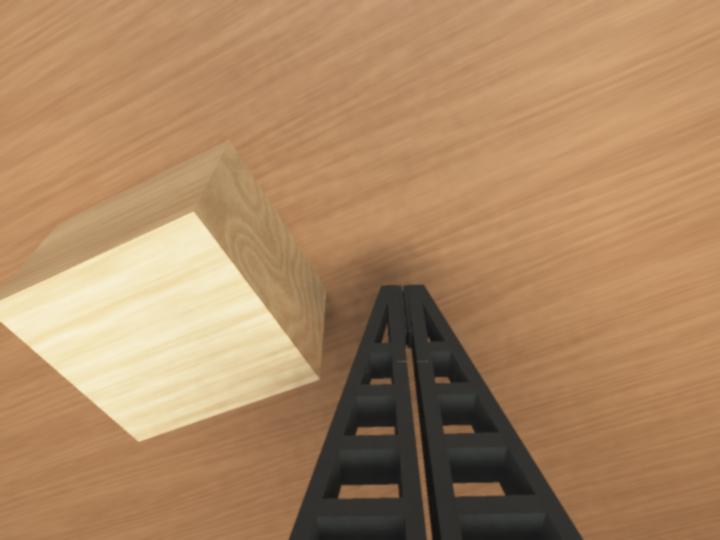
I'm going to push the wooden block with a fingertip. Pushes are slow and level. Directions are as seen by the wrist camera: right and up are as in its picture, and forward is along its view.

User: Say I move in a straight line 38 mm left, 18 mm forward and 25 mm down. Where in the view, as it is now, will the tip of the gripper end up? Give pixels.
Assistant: [273, 371]

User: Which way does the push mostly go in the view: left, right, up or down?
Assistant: left

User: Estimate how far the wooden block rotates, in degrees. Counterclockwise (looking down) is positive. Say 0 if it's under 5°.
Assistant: -24

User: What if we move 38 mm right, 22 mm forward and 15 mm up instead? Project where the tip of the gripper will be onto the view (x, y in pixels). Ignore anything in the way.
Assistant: [518, 242]

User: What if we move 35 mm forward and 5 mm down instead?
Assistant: [393, 305]

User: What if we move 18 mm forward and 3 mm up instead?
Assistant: [397, 281]
